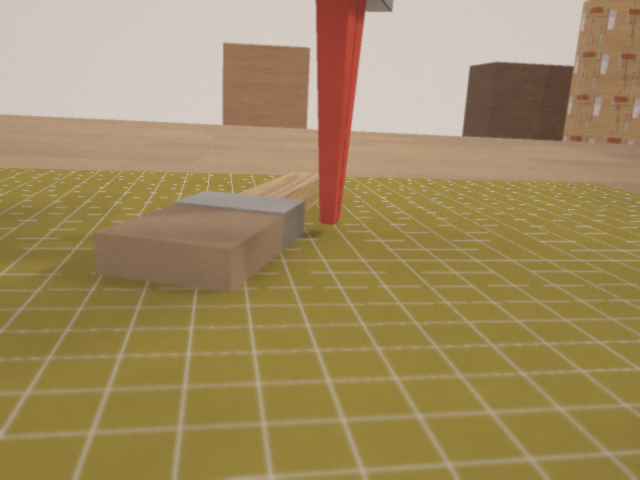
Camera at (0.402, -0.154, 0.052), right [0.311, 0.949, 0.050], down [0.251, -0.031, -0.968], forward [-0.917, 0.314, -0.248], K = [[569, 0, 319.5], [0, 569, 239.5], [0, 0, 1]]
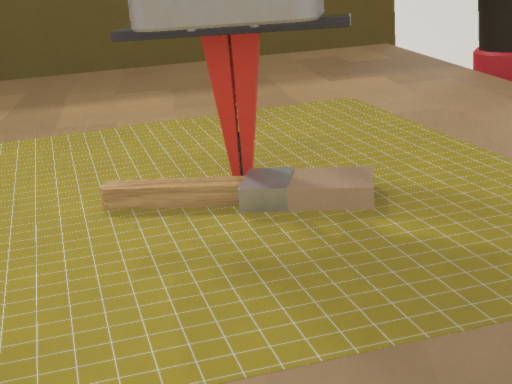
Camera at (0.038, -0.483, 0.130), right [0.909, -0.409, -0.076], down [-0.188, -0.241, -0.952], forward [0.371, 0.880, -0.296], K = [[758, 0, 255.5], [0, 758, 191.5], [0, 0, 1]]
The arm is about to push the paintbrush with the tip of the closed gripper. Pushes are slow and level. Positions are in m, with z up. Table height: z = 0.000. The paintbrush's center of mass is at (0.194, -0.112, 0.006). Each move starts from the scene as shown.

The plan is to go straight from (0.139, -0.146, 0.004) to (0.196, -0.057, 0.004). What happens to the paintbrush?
It slides, and turns clockwise by about 45° (seen from above).

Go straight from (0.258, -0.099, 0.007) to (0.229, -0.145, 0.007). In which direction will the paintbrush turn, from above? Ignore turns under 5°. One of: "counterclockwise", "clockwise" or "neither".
clockwise
